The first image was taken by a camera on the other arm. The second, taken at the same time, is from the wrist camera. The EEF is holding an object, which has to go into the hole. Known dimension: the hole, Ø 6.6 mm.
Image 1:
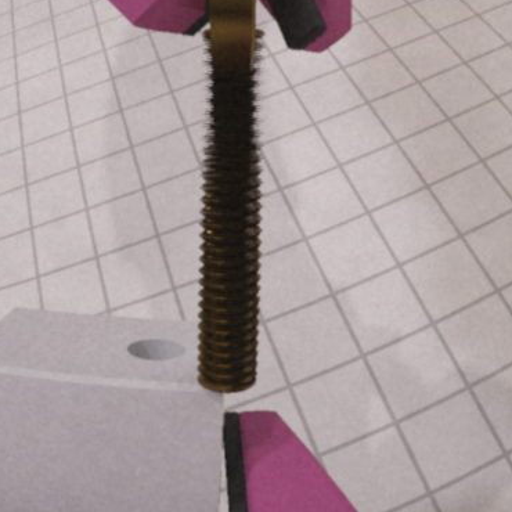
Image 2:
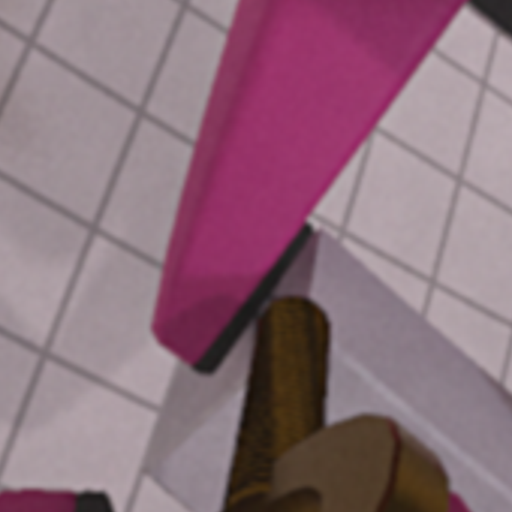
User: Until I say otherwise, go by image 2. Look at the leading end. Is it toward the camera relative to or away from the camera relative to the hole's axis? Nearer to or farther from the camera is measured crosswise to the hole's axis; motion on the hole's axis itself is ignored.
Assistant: toward
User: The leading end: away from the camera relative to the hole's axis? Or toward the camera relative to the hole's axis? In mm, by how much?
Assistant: toward, 11.5 mm
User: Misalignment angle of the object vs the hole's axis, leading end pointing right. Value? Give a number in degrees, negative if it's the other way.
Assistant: -1
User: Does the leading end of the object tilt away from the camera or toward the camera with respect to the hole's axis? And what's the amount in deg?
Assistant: away, 1°
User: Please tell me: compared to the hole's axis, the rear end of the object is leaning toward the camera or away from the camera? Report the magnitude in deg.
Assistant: toward, 1°
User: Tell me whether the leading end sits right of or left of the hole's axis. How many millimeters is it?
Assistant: left, 1.8 mm
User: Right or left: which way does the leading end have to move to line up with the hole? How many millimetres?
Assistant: right, 1.8 mm
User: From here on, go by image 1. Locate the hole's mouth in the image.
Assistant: (156, 349)
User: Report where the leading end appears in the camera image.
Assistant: (226, 381)
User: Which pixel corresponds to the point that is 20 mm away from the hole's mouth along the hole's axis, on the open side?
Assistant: (159, 173)
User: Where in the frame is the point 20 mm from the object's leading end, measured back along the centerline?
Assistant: (231, 183)
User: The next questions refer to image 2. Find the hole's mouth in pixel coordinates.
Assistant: (297, 452)
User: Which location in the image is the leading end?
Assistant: (294, 327)
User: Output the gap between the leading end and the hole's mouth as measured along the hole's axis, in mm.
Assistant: 0.2 mm
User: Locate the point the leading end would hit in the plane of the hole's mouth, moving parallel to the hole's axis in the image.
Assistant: (294, 326)
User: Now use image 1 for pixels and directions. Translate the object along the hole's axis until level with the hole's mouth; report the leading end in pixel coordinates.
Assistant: (226, 383)
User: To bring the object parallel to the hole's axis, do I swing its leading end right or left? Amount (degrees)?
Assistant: left, 1°
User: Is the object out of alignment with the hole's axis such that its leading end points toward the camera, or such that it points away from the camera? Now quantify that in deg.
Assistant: away, 1°
